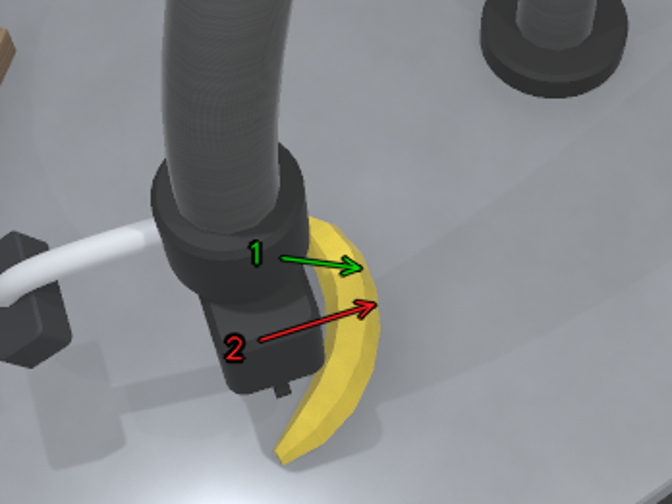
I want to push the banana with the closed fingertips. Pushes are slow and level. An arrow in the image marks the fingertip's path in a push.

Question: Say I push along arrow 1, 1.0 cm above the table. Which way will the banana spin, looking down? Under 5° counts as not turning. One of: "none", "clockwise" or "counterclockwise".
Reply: clockwise
